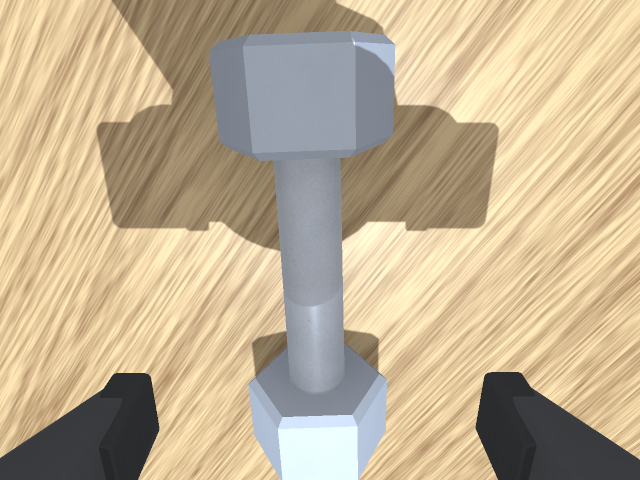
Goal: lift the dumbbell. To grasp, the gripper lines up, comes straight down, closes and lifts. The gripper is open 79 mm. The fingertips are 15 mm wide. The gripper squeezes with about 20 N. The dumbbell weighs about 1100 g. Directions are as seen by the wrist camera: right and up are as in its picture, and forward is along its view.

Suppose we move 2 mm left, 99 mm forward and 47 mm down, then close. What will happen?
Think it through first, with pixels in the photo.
Open fingertips: [231, 423] and [399, 423]
Their height above the table: 23 mm
Way in: clear.
The fingers overlap it by 30 mm from their tips.
Width at the pads: 61 mm
Once gripped, the pads press on it head-on.
Weight: about 1100 g
Center of mass: [312, 273], 81 mm horizontally from the middle of where it's gripped
That's more twist than the pads can resist.
Answer: It swings in the fingers, since they grip too far from its center of mass.

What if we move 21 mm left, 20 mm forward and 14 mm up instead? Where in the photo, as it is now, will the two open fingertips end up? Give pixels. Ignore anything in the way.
[110, 327] and [382, 326]

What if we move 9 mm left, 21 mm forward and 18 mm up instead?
[150, 314] and [421, 314]

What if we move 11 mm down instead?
[156, 446] and [478, 445]
